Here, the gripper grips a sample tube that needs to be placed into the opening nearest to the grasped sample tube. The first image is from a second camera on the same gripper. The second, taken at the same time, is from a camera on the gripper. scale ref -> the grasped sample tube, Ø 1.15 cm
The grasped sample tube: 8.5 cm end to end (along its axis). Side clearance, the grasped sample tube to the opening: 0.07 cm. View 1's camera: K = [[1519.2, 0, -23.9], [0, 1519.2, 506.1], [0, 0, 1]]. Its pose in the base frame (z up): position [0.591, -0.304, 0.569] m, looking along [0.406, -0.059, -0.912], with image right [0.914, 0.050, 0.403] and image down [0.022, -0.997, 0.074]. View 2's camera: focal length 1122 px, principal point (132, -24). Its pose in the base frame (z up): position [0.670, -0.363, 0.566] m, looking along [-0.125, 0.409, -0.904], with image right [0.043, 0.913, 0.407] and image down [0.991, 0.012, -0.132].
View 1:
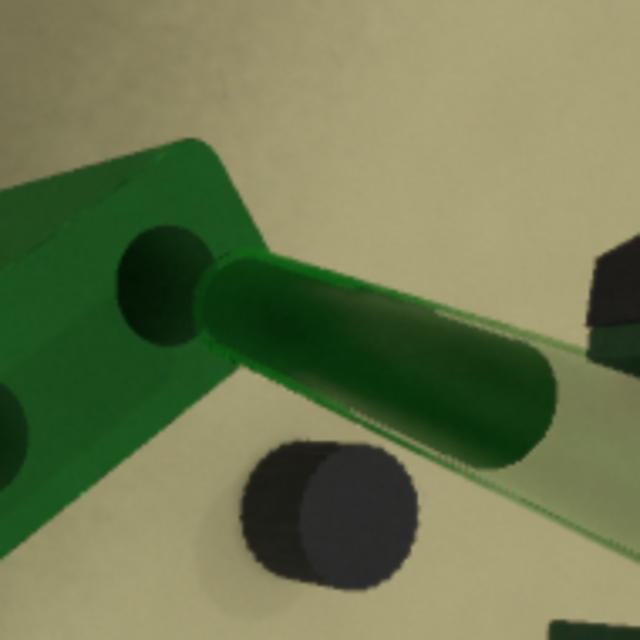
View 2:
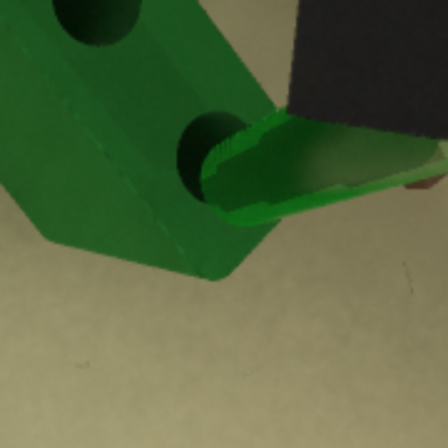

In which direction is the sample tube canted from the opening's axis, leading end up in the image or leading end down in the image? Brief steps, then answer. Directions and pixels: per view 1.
Leading end at (241, 302)
50 mm back along its center line: (515, 412)
If it were straight, that would be at (630, 269)
The difference has a component of 129.7 px down in the image
At about 13.95 px/mm, that's 129.7 / 13.95 = 9.3 mm
Its back end leans asin(9.3 / 50) = 11° that way, so its leading end points up in the image
Final answer: Up
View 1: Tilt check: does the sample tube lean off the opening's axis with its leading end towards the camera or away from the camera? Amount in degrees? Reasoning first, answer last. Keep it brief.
Leading end at (241, 302)
50 mm back along its center line: (515, 412)
If it were straight, that would be at (630, 269)
The difference has a component of 102.8 px towards the camera
At about 10.61 px/mm, that's 102.8 / 10.61 = 9.7 mm
Its back end leans asin(9.7 / 50) = 11° that way, so its leading end points away from the camera
Final answer: Away, 11°
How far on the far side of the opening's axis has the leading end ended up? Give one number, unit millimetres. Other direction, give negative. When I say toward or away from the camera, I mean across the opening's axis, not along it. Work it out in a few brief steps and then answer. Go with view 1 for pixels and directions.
View 1: leading end at (241, 302), opening at (168, 286)
View 2: leading end at (241, 181), opening at (218, 158)
Let g be the gap along the axis, d the offset away from view 1's camera, and s the offset downward in view 1
s ≈ 2.5 mm
In view 1 it looks 7.2 mm out along the axis: 0.52 g + 0.86 d - 0.01 s = 7.2
In view 2 it looks 3.0 mm across the axis (down is positive): 0.97 d + 0.24 s = 3.0
Solving: g = 9.8 mm, d = 2.5 mm
Final answer: 2.5
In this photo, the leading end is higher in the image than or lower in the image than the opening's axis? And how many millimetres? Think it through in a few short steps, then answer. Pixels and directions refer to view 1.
Leading end at (241, 302), opening at (168, 286)
Gap along the axis ≈ 9.9 mm
Pushed straight in, it lands at (190, 307)
Its miss has a component of 23.1 px down in the image
Scale that way ≈ 9.36 px/mm
Offset = 23.1 / 9.36 = 2.5 mm
Final answer: Lower, 2.5 mm
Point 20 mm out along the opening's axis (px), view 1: (277, 273)
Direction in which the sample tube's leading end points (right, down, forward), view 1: [-0.23, -0.28, 0.93]
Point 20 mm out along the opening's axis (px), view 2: (296, 160)
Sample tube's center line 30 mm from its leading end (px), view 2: (322, 148)
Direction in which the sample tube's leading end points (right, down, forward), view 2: [-0.19, 0.29, 0.94]
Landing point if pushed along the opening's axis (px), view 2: (206, 179)
